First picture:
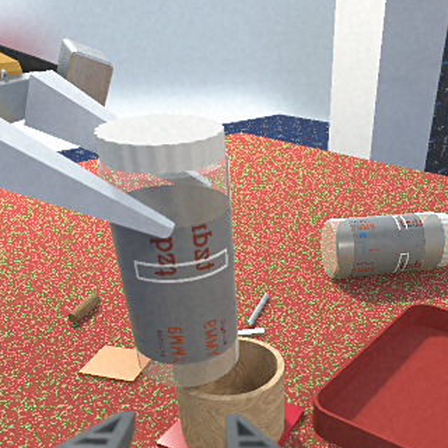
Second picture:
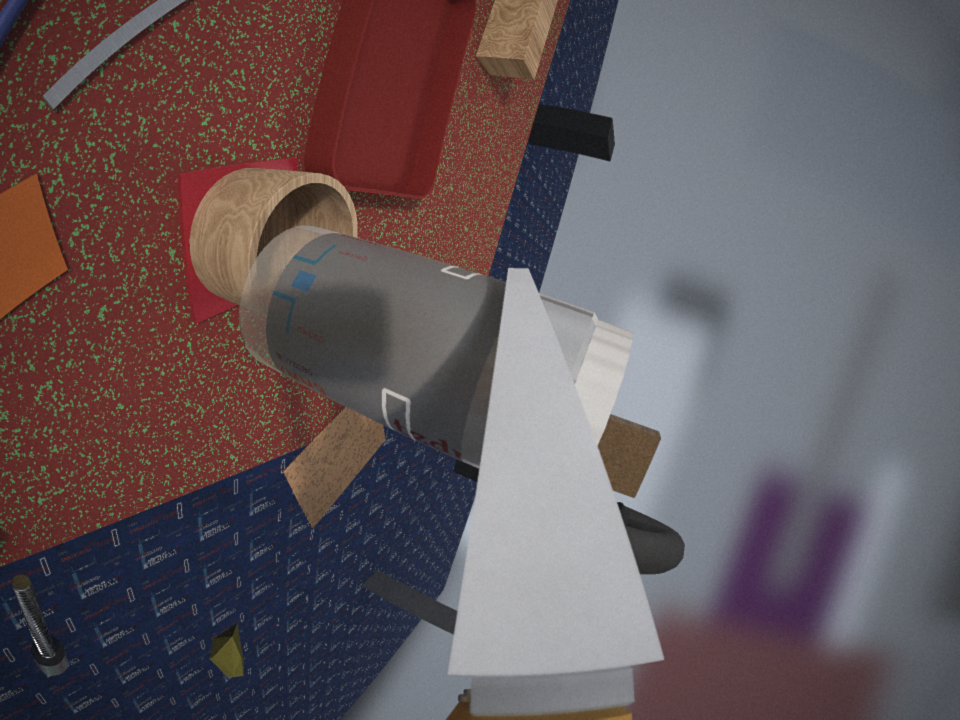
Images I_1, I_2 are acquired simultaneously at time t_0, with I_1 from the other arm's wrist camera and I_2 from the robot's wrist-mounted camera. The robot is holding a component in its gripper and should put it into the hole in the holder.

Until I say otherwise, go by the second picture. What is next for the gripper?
Swing the component's rear end 3 degrees toward the viewer, pivoting on its leading end. Shift the component 22.3 mm toward the top of the picture and 11.7 mm away from the viewer. Then guide it straight in.
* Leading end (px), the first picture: [189, 357]
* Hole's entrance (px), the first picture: [229, 365]
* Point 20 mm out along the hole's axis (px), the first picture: [227, 339]
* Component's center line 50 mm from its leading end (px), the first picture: [180, 289]
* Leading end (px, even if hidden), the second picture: [291, 296]
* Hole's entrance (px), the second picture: [309, 250]
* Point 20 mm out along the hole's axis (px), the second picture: [340, 258]
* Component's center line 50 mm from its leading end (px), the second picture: [382, 331]
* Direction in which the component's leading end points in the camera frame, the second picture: [-0.91, -0.35, 0.24]
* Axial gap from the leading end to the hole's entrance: 9.0 mm
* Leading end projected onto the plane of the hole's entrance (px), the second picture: [278, 291]
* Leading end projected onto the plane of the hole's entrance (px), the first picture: [190, 368]
